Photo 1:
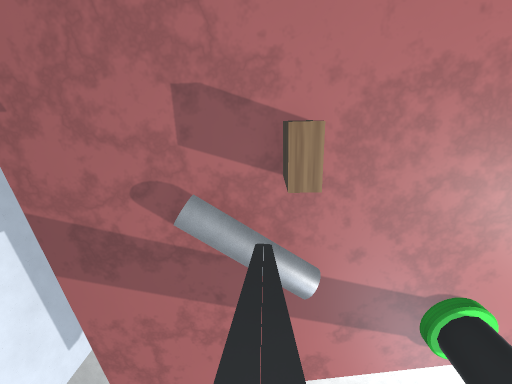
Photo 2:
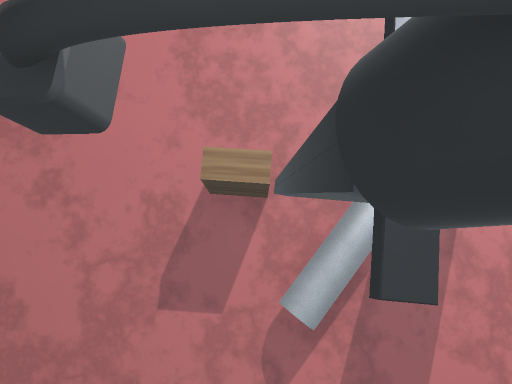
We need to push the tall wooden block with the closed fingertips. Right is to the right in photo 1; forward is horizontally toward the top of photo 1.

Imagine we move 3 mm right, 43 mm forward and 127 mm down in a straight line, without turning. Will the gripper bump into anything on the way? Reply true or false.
false
